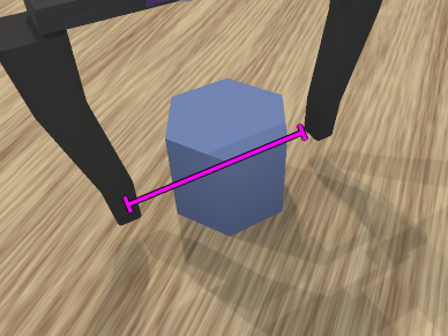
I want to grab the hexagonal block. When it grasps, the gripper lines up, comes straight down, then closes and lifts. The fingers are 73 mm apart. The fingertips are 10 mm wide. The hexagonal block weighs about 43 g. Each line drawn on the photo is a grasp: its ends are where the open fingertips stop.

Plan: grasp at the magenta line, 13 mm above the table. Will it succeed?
Yes.
